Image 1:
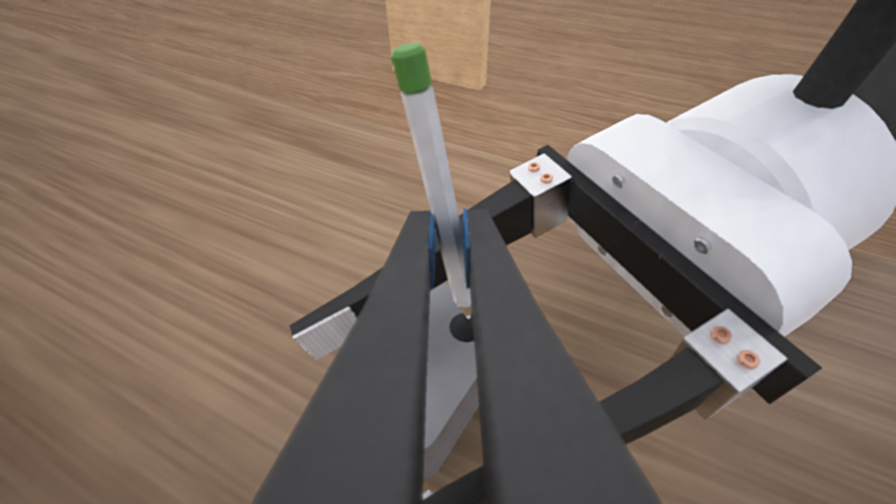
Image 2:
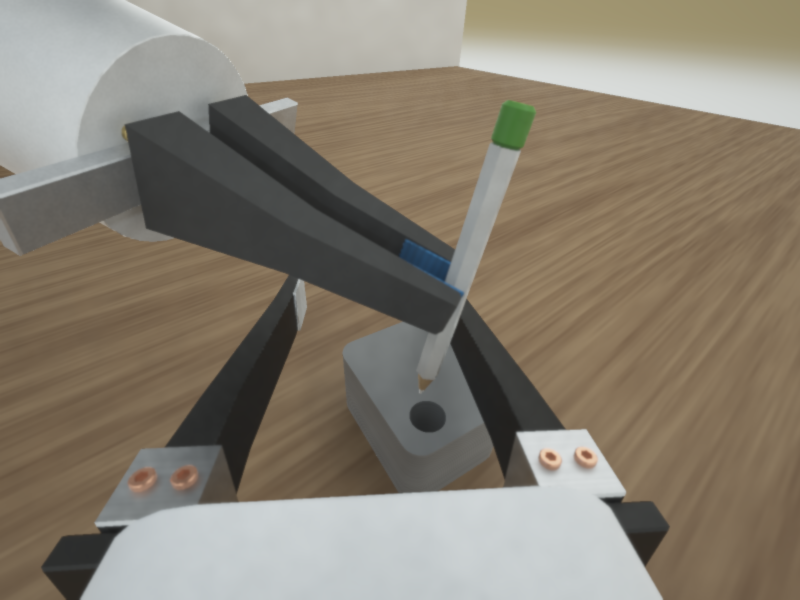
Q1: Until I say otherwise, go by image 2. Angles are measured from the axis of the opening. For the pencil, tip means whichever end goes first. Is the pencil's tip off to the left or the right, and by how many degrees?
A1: The left, 9°

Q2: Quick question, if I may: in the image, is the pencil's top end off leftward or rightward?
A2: It is off 9° rightward.

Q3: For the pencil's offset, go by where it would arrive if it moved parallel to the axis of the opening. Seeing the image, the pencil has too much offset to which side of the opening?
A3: The left

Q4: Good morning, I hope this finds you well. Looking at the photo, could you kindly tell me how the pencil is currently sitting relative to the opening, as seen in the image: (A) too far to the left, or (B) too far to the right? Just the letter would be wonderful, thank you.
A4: A

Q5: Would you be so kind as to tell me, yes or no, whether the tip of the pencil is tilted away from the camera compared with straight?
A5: No

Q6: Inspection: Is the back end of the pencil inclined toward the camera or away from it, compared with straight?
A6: The back end is inclined 7° away from the camera.
